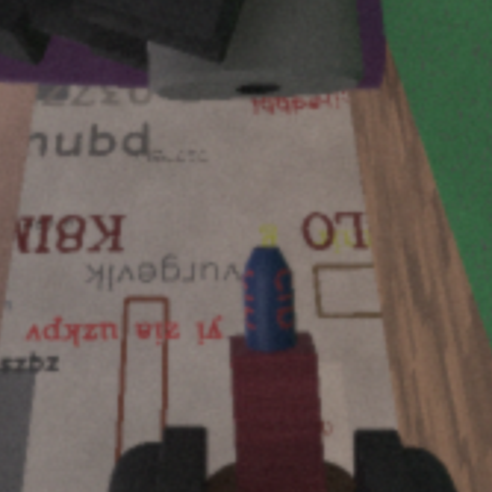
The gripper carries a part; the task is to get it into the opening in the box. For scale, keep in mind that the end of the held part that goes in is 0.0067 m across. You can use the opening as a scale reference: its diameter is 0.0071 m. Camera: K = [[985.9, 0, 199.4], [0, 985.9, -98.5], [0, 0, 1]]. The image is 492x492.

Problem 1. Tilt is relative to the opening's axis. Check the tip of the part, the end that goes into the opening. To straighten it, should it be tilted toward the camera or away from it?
Away from it
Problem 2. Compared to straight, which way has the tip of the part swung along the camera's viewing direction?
Toward the camera
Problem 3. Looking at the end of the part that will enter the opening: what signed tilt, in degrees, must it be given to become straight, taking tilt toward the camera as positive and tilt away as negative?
-15°
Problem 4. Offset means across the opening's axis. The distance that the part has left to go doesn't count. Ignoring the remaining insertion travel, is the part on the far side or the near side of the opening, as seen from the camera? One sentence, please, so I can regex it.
It is on the near side.
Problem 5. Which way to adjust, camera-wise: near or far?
Far.
